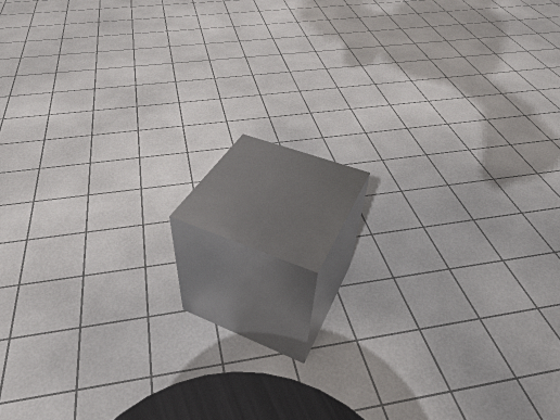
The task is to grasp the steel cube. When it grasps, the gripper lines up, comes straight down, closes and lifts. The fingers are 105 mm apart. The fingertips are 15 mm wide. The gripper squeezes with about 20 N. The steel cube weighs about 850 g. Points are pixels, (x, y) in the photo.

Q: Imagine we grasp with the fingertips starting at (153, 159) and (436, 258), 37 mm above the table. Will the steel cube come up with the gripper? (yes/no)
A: yes
